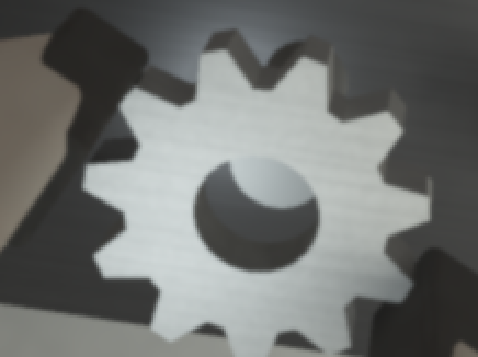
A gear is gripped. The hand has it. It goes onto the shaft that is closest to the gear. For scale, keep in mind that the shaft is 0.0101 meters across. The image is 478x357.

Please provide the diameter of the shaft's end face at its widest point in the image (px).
99 px

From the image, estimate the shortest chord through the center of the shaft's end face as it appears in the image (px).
90 px

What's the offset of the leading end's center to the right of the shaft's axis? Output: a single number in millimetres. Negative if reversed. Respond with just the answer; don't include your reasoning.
-0.6

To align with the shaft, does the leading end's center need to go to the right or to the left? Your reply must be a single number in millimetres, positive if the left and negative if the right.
-0.6

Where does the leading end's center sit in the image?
[266, 187]

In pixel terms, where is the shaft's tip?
[279, 162]

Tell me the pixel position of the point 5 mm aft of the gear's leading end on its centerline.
[259, 206]

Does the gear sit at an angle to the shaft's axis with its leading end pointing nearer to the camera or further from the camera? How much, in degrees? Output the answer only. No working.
0°

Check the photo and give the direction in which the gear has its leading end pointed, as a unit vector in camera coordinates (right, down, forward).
[0.00, -0.40, 0.92]

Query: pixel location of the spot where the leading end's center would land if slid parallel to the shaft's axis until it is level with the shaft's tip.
[276, 156]

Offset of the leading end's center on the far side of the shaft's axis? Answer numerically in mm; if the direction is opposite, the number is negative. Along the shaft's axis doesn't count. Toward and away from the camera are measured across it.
-0.5

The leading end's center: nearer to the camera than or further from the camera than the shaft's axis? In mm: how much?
nearer, 0.5 mm
